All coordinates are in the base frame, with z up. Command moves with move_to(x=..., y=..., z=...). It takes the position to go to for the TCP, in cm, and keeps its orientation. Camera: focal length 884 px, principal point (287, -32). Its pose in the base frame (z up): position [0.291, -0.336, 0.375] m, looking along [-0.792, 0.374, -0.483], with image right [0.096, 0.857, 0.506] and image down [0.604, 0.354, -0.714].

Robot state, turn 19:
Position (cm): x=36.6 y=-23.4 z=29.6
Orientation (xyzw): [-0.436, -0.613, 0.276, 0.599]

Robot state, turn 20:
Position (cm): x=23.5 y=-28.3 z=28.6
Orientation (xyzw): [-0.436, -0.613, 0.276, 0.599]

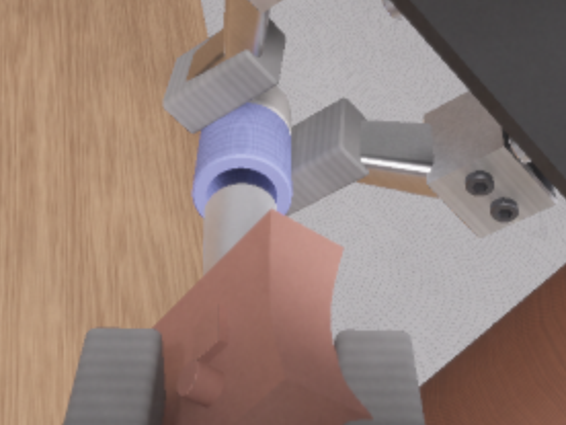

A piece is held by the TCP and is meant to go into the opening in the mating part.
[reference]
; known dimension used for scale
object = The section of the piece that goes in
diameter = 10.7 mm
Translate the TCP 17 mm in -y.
move_to(x=23.5, y=-30.0, z=28.6)
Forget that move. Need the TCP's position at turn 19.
x=36.6 y=-23.4 z=29.6
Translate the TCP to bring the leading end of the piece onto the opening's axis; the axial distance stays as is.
move_to(x=23.8, y=-27.8, z=27.5)
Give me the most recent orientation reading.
[-0.436, -0.613, 0.276, 0.599]
